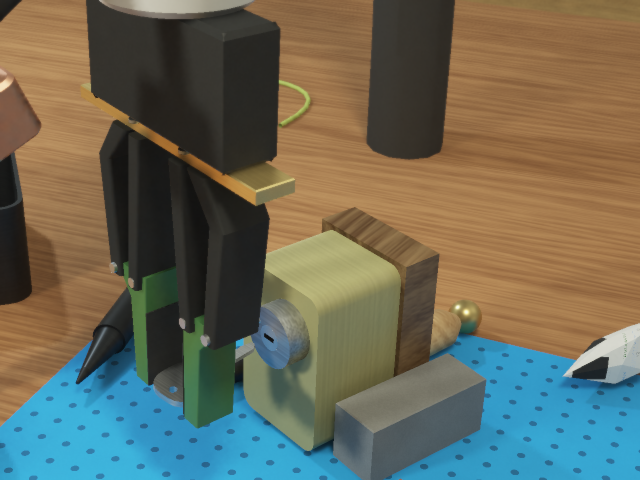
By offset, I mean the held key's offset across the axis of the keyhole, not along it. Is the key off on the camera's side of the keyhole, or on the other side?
the other side
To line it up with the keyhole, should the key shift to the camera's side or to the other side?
the camera's side
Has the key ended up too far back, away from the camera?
Yes
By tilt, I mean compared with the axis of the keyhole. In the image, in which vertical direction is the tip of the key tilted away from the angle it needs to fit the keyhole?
Up
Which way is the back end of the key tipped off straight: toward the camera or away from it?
The back end is tipped toward the camera.
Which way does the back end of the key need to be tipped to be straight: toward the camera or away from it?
The back end needs to be tipped away from the camera.
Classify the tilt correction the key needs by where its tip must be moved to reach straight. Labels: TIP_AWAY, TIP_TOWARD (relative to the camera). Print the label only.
TIP_TOWARD
